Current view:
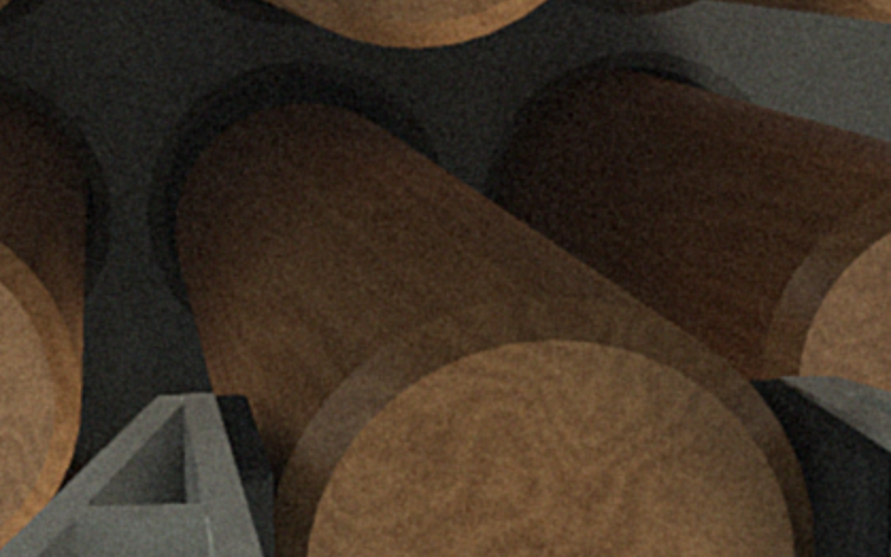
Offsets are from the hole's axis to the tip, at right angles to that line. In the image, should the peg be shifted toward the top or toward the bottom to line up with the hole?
Toward the top
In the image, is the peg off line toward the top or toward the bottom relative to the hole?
Toward the bottom
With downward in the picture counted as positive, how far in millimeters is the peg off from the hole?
+1.4 mm
